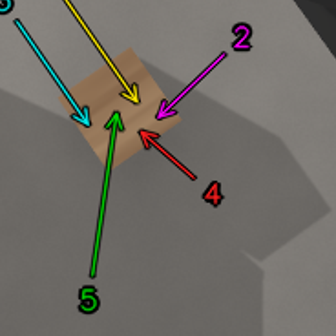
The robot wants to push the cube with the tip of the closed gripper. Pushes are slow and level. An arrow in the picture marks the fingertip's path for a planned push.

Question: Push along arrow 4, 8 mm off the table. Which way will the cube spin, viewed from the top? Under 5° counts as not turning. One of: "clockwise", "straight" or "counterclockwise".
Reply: straight
